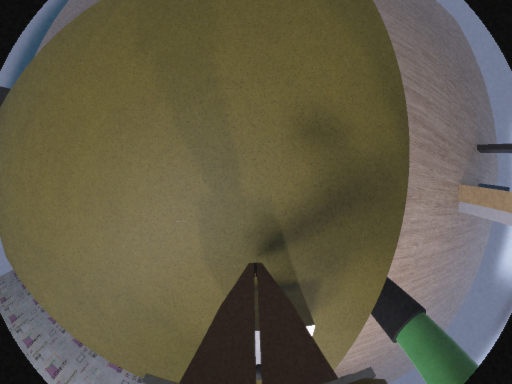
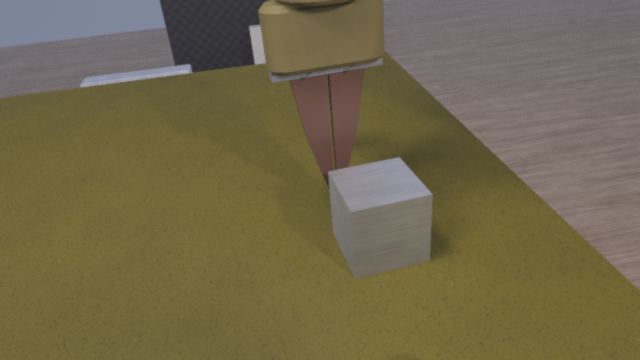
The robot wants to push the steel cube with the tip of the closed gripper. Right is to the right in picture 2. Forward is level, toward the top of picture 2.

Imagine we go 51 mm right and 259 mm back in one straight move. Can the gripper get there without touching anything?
No.
